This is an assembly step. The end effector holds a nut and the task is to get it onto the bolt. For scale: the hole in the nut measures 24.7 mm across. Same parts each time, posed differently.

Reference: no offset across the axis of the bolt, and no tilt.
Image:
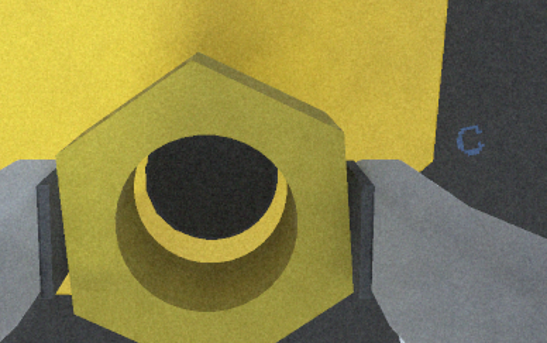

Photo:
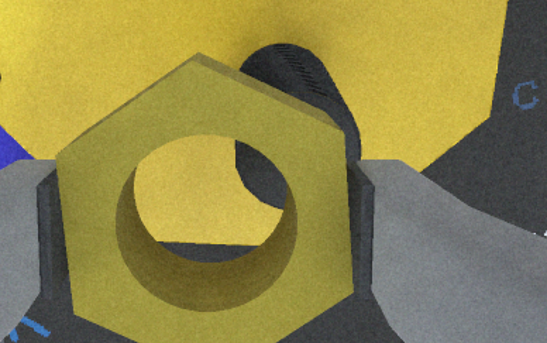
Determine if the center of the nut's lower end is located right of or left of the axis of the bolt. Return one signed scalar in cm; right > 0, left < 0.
-1.57

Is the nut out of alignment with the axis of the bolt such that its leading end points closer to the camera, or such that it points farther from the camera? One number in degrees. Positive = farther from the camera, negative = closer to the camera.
8

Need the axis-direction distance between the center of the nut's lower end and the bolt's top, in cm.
1.67 cm

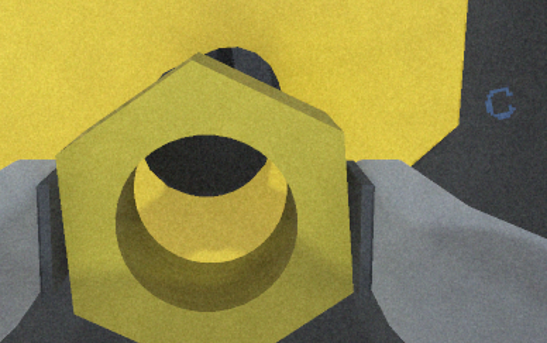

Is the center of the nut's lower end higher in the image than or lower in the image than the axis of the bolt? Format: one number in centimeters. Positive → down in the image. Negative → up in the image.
0.83

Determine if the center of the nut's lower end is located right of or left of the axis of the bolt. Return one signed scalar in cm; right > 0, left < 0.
0.18

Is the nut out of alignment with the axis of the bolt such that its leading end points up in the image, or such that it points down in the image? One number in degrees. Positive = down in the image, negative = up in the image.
0

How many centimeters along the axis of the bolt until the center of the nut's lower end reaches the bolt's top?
Hard to tell when looking along the axis: roughly 0.40 to 1.80 cm. A look from the side would settle it.

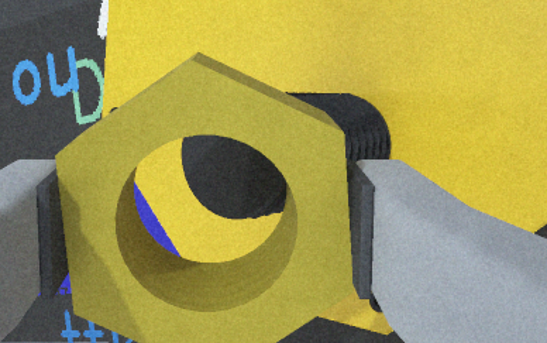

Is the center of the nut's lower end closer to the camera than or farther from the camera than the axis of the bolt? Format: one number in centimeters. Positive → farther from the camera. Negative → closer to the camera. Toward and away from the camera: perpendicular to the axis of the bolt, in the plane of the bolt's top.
-0.44

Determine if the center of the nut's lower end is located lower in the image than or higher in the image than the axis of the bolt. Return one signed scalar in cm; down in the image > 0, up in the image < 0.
0.52

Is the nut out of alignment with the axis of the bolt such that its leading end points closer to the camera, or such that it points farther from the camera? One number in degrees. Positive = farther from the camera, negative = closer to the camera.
32

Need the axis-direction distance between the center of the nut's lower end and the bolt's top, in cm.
1.35 cm

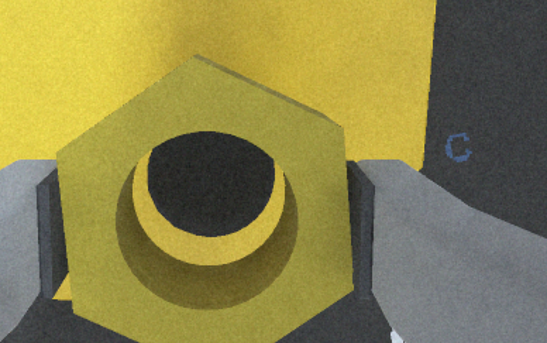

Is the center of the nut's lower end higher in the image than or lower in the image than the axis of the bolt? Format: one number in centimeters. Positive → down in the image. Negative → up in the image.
0.00

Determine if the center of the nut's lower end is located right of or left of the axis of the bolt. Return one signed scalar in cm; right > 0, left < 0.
-0.02

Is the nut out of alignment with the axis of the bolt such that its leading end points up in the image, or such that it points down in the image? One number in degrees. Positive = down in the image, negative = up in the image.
0

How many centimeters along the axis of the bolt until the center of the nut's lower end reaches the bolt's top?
Hard to tell when looking along the axis: roughly 1.20 to 2.70 cm. A look from the side would settle it.

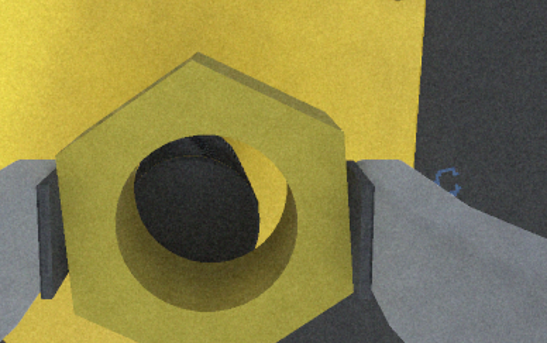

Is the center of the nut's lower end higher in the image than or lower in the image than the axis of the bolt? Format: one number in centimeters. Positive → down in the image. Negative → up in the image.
-0.65

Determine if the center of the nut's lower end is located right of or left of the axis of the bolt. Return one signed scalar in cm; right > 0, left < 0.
0.32

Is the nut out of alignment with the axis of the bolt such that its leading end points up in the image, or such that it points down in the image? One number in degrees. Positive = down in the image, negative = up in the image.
-3

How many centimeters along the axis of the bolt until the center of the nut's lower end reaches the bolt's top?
Hard to tell when looking along the axis: roughly 0.00 to 1.40 cm. A look from the side would settle it.

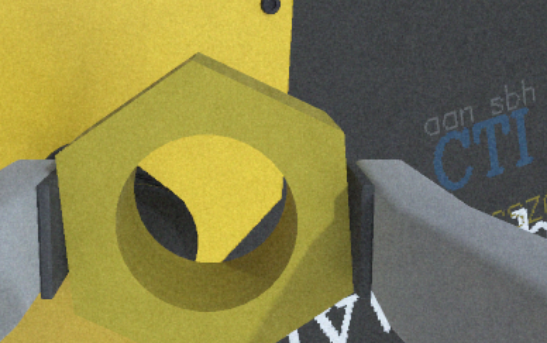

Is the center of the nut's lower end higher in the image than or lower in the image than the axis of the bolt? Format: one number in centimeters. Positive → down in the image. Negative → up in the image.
-1.27

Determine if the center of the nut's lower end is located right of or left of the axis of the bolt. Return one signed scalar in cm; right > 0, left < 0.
0.92

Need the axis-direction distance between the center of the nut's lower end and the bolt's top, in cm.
1.21 cm
